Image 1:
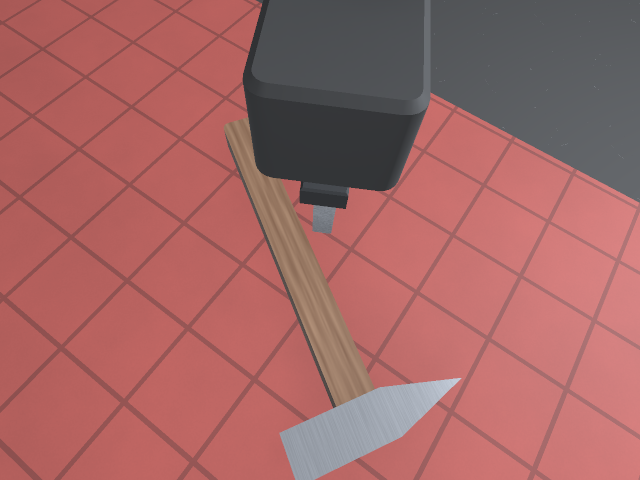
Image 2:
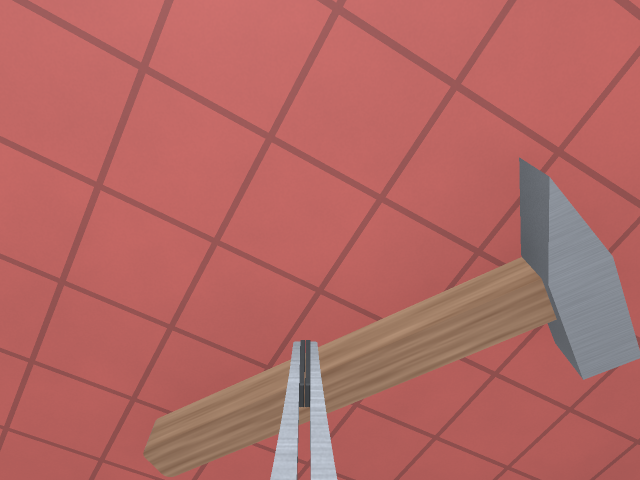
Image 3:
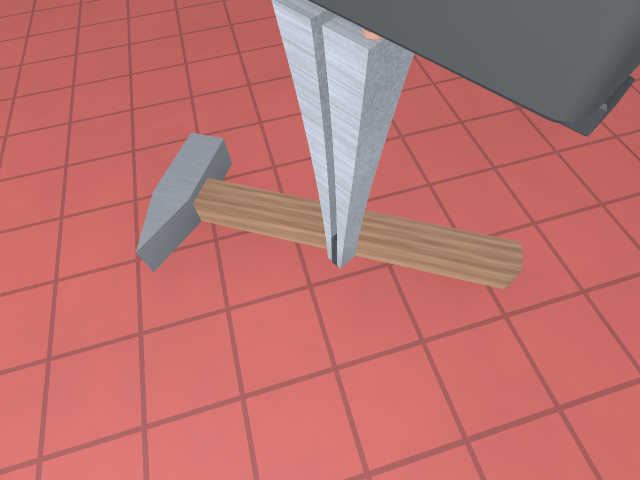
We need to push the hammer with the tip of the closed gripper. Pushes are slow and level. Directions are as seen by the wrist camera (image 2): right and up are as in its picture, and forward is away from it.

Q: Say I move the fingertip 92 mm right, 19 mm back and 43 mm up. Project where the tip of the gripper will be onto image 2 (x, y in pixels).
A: [587, 230]

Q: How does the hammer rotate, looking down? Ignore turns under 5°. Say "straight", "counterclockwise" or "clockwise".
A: clockwise
